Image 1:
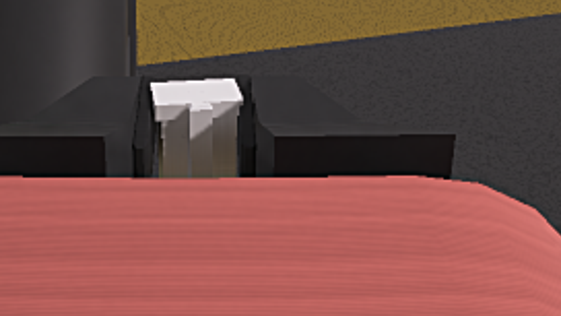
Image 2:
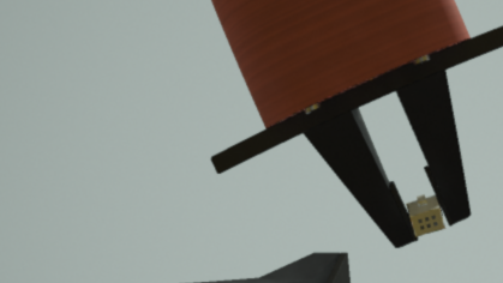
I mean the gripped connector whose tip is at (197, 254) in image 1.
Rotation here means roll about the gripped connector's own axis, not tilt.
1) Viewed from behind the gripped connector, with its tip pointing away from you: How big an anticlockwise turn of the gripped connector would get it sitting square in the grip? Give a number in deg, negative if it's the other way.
-8
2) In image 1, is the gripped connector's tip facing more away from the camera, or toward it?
Away
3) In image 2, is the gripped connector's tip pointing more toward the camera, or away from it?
Toward
